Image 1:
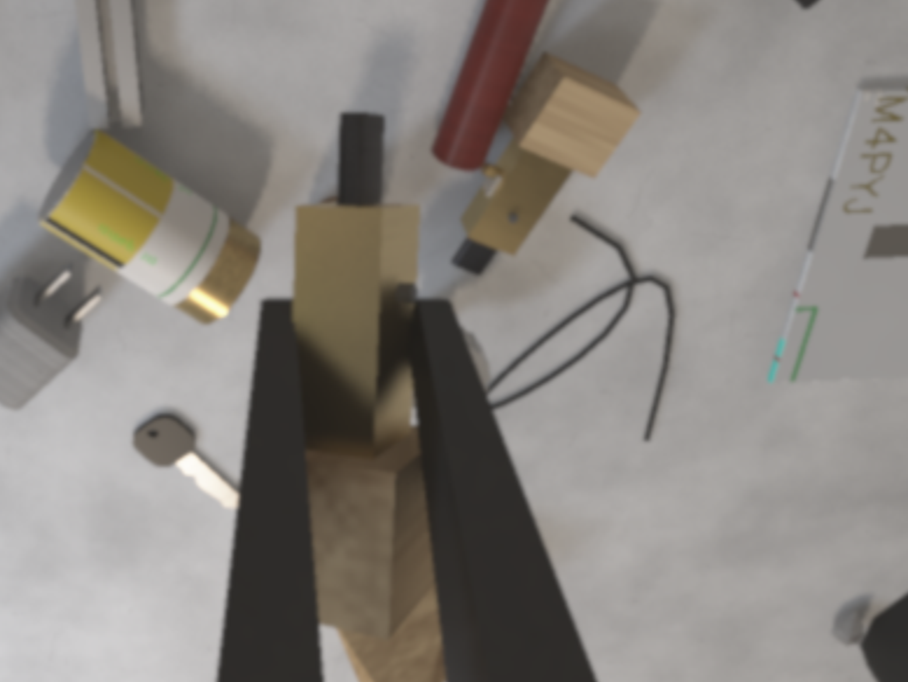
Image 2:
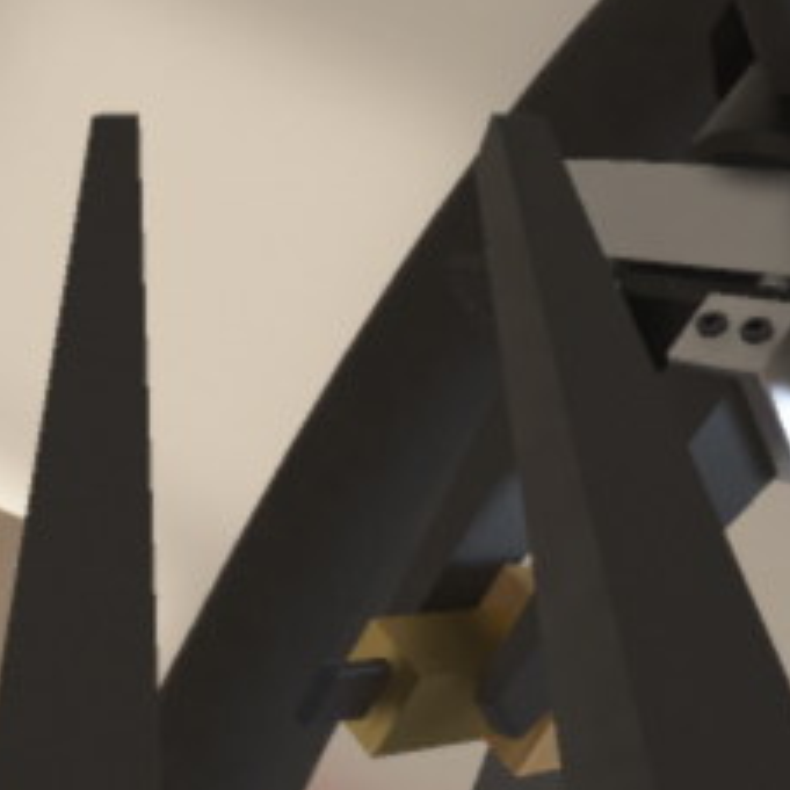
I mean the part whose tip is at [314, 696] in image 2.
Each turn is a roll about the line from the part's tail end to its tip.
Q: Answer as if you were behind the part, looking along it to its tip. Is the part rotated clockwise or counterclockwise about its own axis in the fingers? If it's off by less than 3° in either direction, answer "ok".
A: counterclockwise
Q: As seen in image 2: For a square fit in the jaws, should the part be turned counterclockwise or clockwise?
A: counterclockwise
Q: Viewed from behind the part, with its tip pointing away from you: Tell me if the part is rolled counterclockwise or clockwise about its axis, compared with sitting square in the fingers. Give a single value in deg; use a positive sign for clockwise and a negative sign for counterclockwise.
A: -28.4
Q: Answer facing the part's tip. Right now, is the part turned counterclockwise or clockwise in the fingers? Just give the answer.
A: clockwise
